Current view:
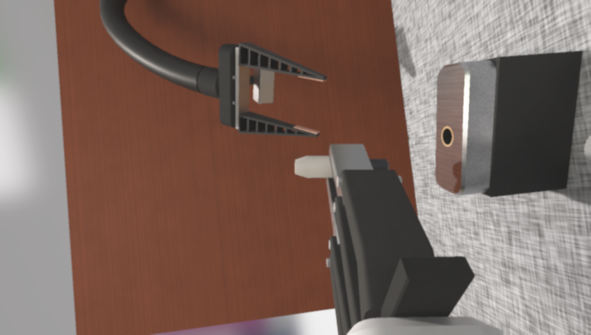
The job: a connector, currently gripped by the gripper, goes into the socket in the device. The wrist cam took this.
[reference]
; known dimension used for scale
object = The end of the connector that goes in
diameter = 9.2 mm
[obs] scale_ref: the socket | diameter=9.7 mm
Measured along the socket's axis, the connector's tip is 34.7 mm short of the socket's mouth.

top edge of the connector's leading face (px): (387, 161)
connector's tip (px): (387, 166)
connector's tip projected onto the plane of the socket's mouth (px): (442, 160)
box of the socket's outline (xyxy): [442, 128, 452, 144]

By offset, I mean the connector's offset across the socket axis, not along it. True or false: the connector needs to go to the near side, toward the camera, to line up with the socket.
True
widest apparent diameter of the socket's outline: 17 px
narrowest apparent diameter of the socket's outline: 10 px
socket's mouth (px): (447, 136)
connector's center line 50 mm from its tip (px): (303, 166)
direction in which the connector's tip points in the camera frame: [1.00, 0.00, 0.03]

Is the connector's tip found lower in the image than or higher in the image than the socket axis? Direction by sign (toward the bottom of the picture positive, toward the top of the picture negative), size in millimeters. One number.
14.1

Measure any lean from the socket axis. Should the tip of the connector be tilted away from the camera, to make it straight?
Yes

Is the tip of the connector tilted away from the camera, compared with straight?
No

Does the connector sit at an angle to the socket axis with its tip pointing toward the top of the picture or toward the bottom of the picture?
down
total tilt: 6°
